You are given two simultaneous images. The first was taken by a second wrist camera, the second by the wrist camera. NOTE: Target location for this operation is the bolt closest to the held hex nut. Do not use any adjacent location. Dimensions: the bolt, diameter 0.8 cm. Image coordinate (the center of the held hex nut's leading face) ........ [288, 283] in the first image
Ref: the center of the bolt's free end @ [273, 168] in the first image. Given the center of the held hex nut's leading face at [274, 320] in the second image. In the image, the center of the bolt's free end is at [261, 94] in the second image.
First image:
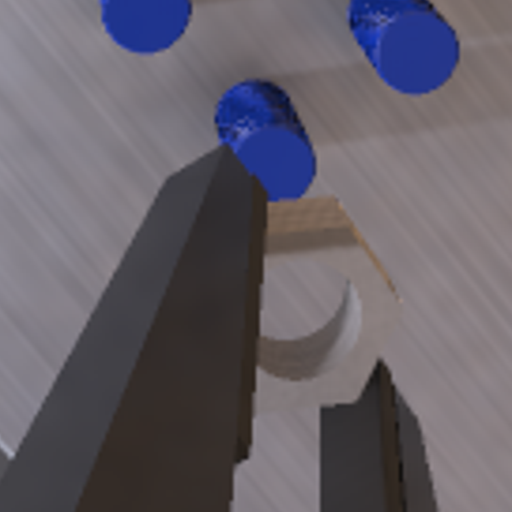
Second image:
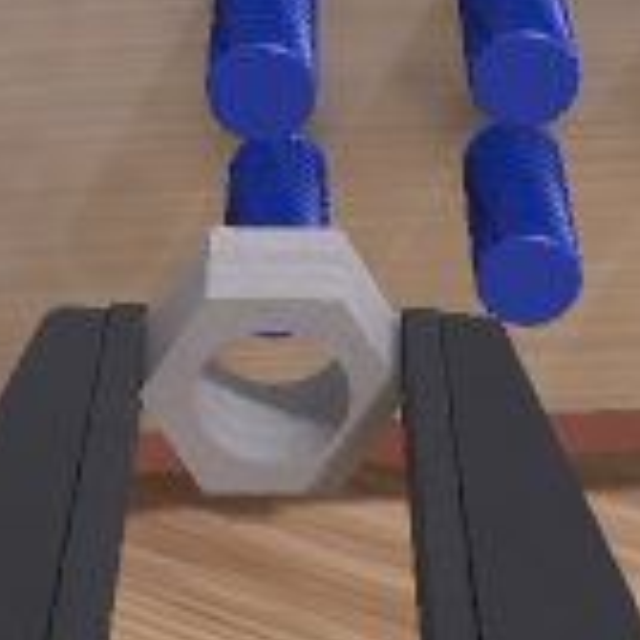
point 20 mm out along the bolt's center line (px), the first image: [302, 250]
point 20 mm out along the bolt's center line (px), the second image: [253, 267]
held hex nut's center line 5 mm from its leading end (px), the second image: [272, 376]
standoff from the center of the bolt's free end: 27.1 mm
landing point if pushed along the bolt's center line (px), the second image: [281, 75]
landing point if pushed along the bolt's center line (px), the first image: [250, 165]
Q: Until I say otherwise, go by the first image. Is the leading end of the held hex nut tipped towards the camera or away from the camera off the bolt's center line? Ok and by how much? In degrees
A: 0 degrees
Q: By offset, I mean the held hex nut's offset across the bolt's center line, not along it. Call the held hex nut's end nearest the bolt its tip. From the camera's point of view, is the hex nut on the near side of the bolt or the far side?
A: The near side.
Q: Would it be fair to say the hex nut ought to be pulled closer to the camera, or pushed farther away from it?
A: pushed
